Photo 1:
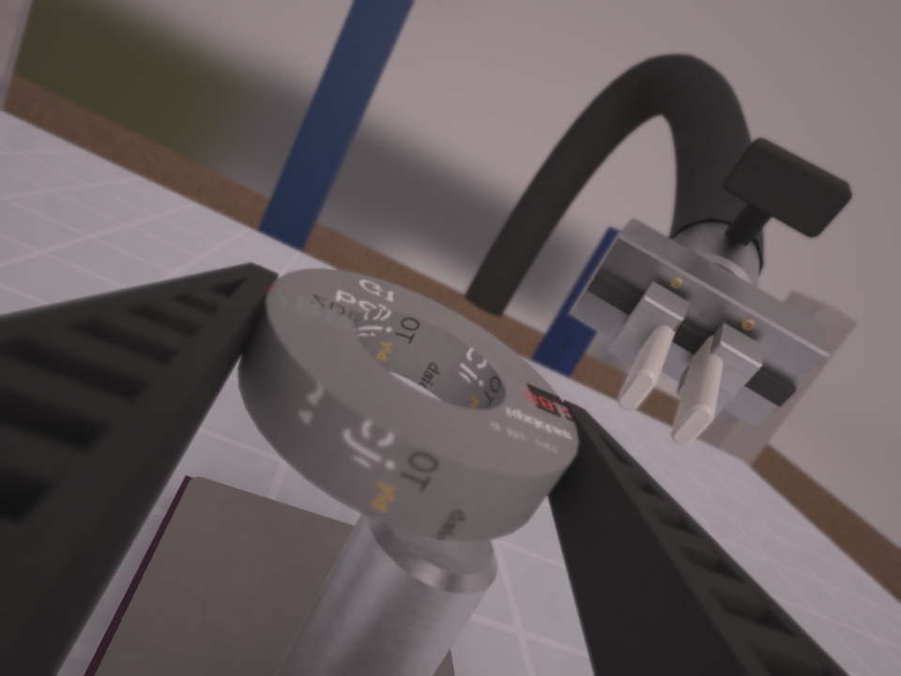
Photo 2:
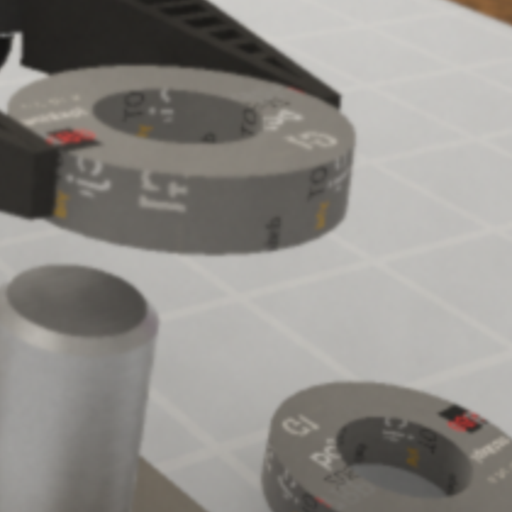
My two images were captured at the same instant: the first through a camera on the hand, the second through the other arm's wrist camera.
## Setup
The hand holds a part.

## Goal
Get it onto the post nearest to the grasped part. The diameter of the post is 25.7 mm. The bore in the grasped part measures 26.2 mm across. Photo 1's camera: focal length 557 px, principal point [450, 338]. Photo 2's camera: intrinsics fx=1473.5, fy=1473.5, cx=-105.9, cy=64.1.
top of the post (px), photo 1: [438, 525]
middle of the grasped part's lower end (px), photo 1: [399, 414]
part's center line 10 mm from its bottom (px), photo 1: [427, 364]
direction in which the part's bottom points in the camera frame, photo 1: [-0.46, 0.82, 0.34]
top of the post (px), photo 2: [76, 299]
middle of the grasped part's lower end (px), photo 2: [172, 187]
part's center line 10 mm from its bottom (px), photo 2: [177, 125]
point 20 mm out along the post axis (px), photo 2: [91, 182]
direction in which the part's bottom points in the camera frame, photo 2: [-0.02, 0.96, 0.29]
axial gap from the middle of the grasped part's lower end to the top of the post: 16 mm
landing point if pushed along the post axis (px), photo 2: [158, 280]
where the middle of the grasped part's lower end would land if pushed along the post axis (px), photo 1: [357, 493]
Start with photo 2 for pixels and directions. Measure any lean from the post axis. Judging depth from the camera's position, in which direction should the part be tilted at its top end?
Toward the camera's position
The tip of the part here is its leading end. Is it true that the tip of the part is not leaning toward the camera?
No
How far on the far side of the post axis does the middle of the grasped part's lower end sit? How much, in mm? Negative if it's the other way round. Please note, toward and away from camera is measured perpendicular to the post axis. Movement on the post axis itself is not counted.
+10
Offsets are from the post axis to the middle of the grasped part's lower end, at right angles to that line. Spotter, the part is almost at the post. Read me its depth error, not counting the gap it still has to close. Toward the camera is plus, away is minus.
-10 mm
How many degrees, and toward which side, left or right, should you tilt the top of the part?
3 degrees, right
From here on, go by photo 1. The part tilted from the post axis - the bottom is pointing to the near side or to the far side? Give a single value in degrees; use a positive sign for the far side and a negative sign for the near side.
+5
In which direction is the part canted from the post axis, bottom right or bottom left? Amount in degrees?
1° left
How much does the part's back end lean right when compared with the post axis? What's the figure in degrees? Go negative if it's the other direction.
+1
